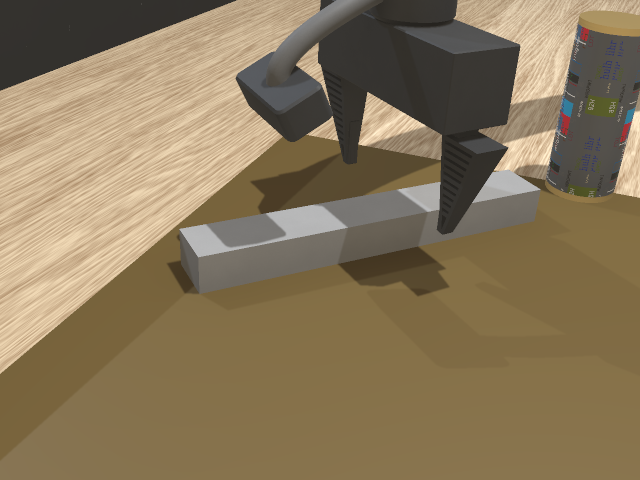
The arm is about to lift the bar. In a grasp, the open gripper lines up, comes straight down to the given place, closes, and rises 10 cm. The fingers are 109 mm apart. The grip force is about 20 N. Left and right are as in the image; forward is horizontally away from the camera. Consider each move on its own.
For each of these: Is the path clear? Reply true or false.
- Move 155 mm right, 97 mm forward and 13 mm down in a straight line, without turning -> false
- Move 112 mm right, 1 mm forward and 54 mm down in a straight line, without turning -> false
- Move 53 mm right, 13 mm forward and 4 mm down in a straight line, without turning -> true
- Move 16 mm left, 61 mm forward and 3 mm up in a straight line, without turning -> true
